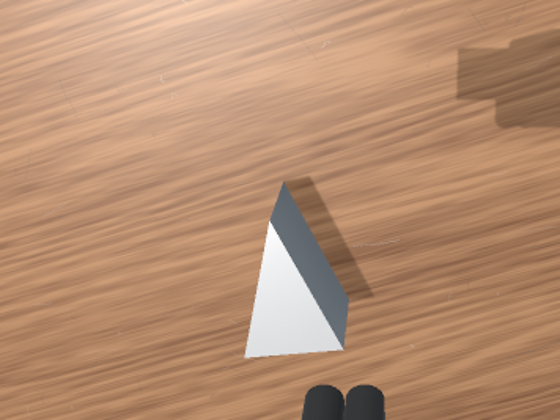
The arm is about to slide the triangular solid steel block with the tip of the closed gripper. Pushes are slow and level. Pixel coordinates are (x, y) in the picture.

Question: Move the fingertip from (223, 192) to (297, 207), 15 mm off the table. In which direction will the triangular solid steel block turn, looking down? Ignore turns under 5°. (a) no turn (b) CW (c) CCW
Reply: b
